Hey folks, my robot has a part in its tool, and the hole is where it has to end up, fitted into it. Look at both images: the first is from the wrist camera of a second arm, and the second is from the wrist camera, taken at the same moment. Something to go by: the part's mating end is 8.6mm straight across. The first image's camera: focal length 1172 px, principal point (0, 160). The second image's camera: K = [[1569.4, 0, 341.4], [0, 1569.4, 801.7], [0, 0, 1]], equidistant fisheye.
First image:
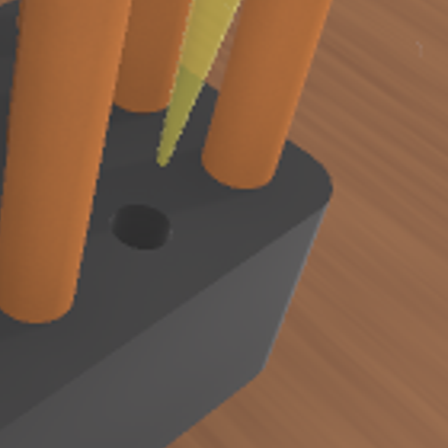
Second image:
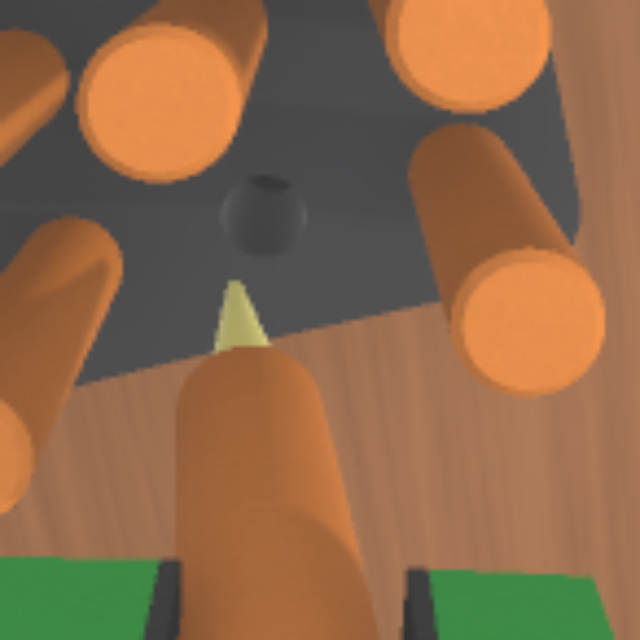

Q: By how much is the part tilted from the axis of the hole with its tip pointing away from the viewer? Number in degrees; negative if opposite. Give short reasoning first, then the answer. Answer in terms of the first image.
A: Tip at (161, 162)
20 mm back along its center line: (194, 62)
If it were straight, that would be at (185, 64)
The difference has a component of 3.9 px away from the viewer
At about 3.99 px/mm, that's 3.9 / 3.99 = 1.0 mm
Its tail end leans asin(1.0 / 20) = 3° that way, so its tip points toward the viewer
So: -3
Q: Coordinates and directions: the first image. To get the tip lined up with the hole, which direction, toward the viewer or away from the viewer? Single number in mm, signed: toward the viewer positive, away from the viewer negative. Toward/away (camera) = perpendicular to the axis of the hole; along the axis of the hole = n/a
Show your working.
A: The first image: tip at (161, 162), hole at (141, 226)
The second image: tip at (234, 286), hole at (263, 216)
Let g be the gap along the axis, d the offset away from the first image's camera, and s the offset to the right in the first image
s ≈ 0.7 mm
In the first image it looks 10.9 mm out along the axis: 0.71 g + 0.7 d = 10.9
In the second image it looks 8.8 mm out along the axis: 0.21 g - 0.82 d + 0.53 s = 8.8
Solving: g = 20.3 mm, d = -5.1 mm
So: -5.1
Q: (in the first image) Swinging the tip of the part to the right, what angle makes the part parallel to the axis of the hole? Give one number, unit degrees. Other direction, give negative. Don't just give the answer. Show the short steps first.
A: Tip at (161, 162)
20 mm back along its center line: (194, 62)
If it were straight, that would be at (185, 64)
The difference has a component of 8.6 px to the right
At about 6.75 px/mm, that's 8.6 / 6.75 = 1.3 mm
Its tail end leans asin(1.3 / 20) = 4° that way, so its tip points to the left
So: 4
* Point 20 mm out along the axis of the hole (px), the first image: (161, 142)
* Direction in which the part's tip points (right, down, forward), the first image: [-0.16, 0.75, 0.65]
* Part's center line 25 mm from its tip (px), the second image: (241, 348)
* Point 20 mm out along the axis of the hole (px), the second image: (258, 251)
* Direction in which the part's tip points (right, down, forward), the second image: [-0.09, -0.56, 0.83]
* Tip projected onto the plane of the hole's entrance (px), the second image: (242, 247)
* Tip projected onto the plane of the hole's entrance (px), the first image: (140, 247)
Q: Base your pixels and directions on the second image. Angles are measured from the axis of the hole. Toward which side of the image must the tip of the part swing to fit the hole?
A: Right
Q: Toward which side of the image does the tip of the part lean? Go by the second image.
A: Left
